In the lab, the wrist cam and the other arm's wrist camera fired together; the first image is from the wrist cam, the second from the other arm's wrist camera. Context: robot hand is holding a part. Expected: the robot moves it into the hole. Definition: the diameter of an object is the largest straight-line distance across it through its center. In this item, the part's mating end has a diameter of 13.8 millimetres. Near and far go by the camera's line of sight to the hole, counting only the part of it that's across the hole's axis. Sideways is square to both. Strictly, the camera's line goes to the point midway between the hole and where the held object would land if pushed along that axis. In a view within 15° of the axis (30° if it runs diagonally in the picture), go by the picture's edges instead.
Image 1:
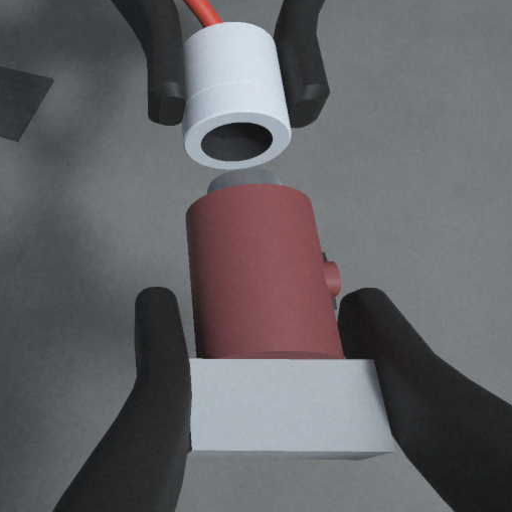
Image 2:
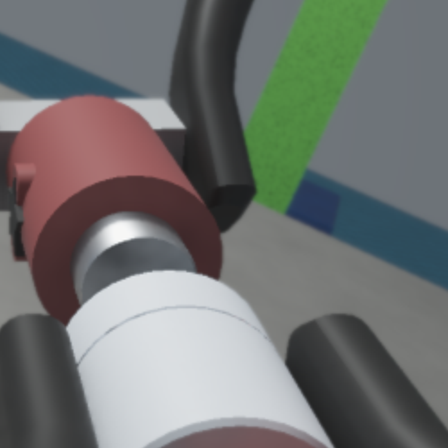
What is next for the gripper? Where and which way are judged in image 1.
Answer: Move the part 2 mm away from the viewer. Then push it straight in.
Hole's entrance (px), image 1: [236, 142]
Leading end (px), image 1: [243, 186]
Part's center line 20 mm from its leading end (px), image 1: [257, 286]
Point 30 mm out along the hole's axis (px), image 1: [252, 283]
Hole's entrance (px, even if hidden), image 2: [159, 361]
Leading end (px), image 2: [139, 288]
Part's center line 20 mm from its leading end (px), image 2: [103, 211]
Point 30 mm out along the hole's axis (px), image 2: [107, 228]
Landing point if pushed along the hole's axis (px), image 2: [162, 345]
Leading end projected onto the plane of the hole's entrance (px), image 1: [237, 137]
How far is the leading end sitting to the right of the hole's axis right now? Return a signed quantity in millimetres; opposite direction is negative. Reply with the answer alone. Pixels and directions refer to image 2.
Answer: 1
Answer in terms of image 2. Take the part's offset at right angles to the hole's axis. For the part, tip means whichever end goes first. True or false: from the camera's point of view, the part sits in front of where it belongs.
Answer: True
